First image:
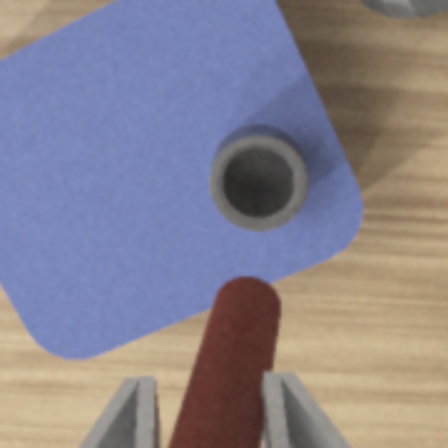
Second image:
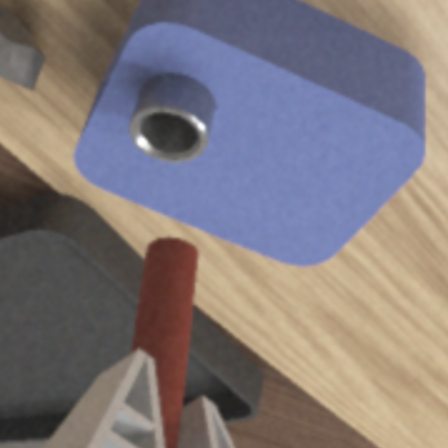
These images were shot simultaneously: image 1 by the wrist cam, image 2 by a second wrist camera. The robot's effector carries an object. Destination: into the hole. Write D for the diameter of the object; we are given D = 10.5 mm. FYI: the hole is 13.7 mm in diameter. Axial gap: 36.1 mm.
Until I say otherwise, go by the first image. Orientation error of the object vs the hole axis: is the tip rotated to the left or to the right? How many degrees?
5.4 deg right
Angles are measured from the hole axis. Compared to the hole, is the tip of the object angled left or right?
Right.
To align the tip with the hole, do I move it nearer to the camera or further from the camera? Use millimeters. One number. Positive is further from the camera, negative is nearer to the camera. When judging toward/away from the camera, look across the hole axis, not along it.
-10.2
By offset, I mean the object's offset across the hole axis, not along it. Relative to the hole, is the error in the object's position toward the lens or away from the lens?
Away from the lens
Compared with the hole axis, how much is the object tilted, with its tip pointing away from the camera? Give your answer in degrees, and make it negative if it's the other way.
-2.9
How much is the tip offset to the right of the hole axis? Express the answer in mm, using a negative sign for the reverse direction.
-2.1
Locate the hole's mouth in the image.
(258, 184)
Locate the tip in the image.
(247, 307)
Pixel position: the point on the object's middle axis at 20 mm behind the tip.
(233, 370)
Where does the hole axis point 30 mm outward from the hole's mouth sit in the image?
(260, 232)
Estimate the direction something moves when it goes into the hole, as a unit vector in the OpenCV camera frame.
[0.05, -0.42, 0.91]
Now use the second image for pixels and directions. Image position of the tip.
(172, 252)
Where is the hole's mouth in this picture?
(167, 136)
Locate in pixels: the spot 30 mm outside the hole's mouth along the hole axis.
(137, 238)
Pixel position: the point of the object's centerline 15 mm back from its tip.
(164, 316)
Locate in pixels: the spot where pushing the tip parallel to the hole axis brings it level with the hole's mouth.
(205, 124)
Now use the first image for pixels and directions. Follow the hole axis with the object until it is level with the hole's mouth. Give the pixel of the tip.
(248, 236)
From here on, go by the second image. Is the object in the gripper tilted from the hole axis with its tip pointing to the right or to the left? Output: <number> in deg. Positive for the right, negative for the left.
-6.1
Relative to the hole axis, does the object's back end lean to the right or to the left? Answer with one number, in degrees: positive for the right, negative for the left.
+6.1
